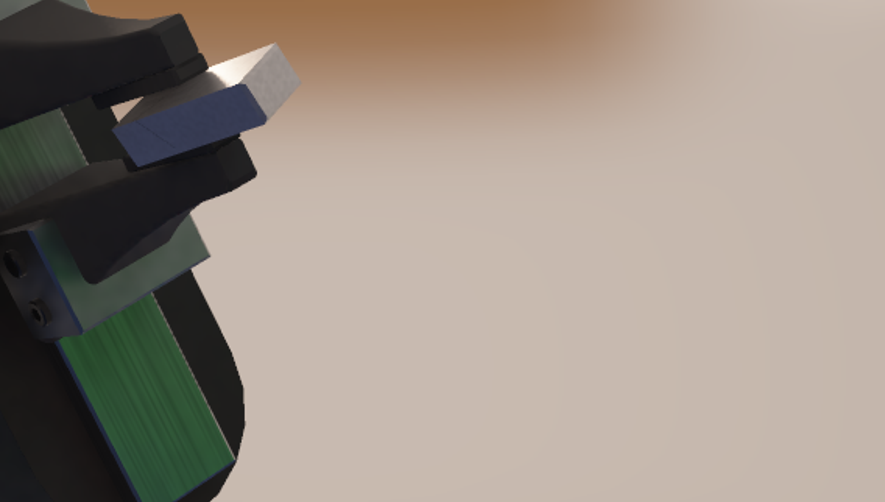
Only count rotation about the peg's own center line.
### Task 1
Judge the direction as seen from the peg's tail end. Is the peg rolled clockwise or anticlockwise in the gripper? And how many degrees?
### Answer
12° clockwise
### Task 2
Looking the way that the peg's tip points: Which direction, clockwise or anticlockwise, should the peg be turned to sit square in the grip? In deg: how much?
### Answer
12° anticlockwise
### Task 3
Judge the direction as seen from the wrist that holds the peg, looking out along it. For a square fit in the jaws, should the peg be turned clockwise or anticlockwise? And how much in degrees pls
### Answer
12° anticlockwise
